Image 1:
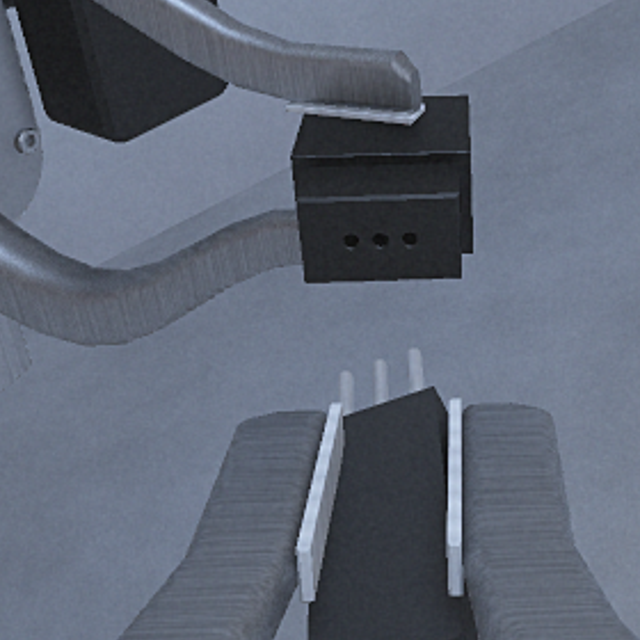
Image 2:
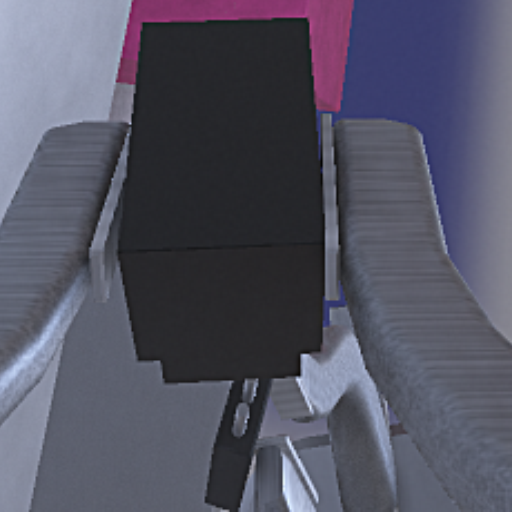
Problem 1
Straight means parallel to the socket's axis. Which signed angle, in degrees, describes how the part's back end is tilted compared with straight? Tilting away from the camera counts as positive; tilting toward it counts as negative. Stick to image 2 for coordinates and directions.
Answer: +6°

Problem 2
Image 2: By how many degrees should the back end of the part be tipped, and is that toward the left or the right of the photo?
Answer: 5°, toward the right.

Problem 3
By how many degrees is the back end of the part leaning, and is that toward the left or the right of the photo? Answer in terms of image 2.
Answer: 5°, toward the left.

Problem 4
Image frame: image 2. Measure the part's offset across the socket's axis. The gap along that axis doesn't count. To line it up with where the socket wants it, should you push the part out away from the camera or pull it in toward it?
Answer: Pull in

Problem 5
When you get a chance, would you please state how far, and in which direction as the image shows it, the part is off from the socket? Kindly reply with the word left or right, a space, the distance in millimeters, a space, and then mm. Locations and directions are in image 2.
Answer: right 1.4 mm
